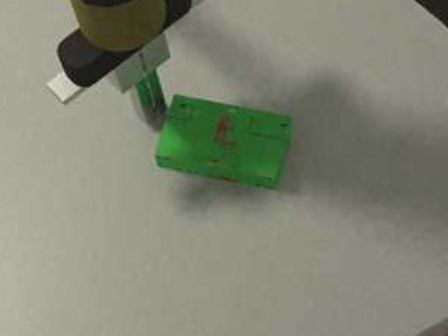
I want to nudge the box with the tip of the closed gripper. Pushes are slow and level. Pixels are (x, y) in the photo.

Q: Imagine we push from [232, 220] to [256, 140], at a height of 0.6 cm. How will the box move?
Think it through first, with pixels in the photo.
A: In the photo, it goes mostly up.
The center of mass is at [225, 141].
The push's line passes right of the center of mass.
Pushing up, right of the center of mass, turns it counterclockwise.
Answer: It slides, and turns counterclockwise by about 40° (seen from above).
